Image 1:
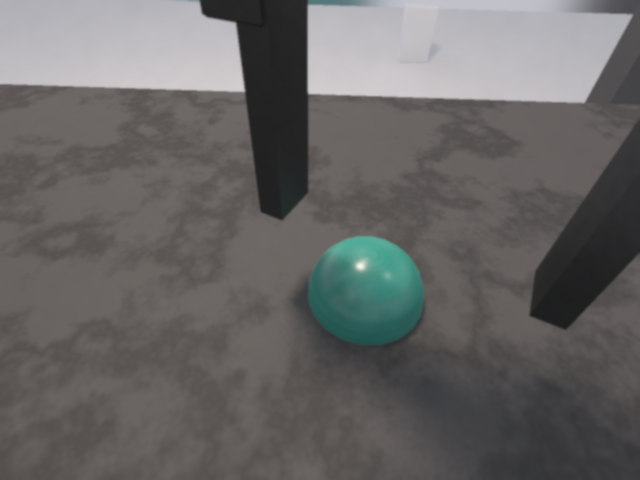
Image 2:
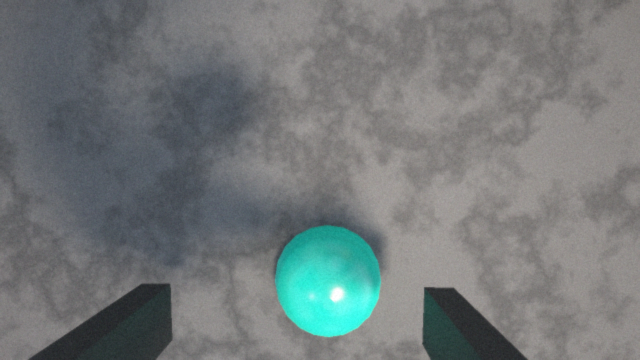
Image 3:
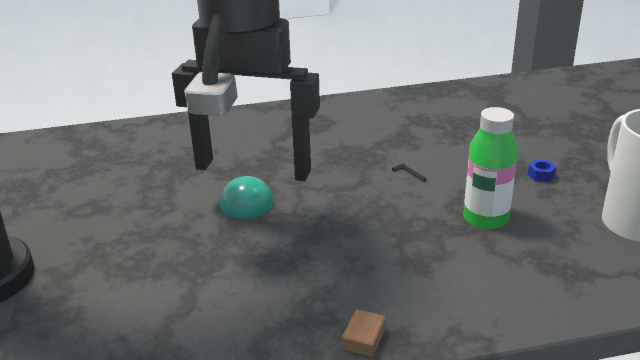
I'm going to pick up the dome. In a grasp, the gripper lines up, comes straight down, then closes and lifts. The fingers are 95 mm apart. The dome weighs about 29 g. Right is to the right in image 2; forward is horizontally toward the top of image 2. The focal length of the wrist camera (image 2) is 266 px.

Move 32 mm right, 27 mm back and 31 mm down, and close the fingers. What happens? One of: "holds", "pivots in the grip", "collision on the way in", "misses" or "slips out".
slips out
